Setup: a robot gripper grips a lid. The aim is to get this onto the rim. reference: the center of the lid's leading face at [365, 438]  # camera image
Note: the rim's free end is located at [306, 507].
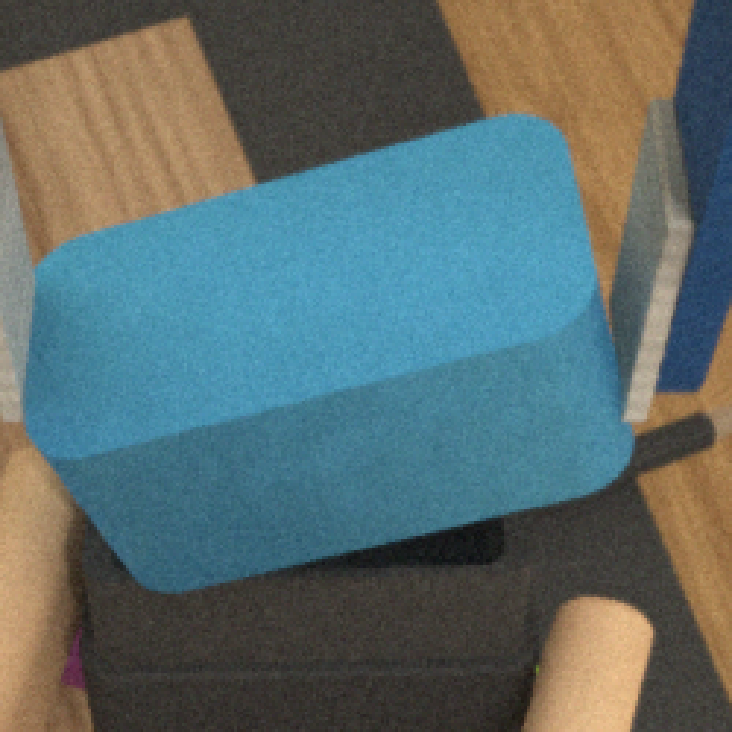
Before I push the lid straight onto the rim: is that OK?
No. Tilt the lid's rear end 16° to the right and 12° away from the viewer, pivoting on its leading end. Twist it 2° clockwise, as seen from its rear end. Shift the lid 6.4 mm to the left. Then push it straight on.
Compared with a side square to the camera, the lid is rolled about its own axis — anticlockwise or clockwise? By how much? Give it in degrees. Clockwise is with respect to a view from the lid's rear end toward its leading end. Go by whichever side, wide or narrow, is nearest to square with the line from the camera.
14° clockwise
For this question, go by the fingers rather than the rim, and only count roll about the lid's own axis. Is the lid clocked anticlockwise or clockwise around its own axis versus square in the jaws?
anticlockwise
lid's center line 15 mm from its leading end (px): [325, 352]
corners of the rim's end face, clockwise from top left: [92, 446], [516, 437], [535, 573], [79, 582]
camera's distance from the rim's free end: 18.9 cm
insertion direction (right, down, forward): [0.00, 0.65, 0.76]
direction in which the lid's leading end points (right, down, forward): [0.28, 0.47, 0.84]
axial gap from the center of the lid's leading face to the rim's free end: 9.8 mm
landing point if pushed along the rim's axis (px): [364, 505]
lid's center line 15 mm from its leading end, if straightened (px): [366, 326]
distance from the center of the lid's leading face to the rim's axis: 6.4 mm
